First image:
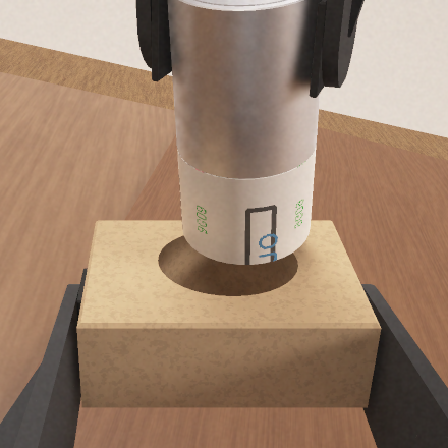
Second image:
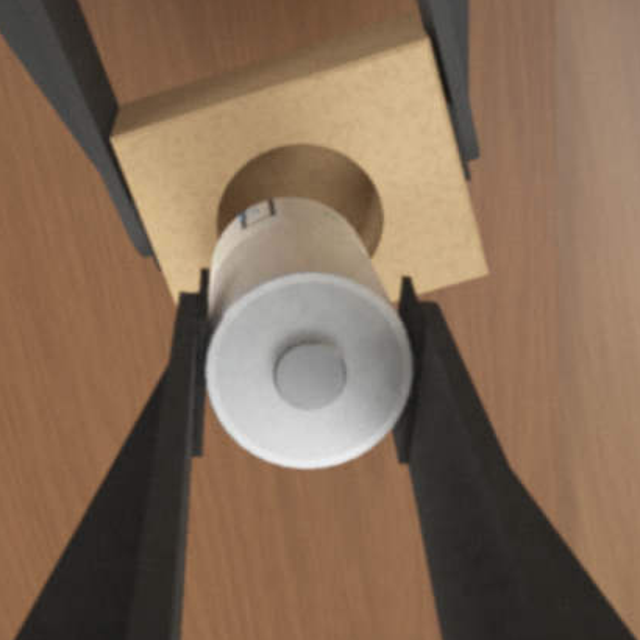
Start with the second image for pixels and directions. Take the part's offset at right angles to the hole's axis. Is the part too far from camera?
Yes

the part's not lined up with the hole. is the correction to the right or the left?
to the right

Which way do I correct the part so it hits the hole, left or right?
right

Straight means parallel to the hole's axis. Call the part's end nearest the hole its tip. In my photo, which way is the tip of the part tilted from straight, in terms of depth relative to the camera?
Away from the camera

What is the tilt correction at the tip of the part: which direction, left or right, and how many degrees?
Right, 2°

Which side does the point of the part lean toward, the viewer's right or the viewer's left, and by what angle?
The viewer's left, 2°

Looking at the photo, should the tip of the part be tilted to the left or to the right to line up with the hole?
To the right.
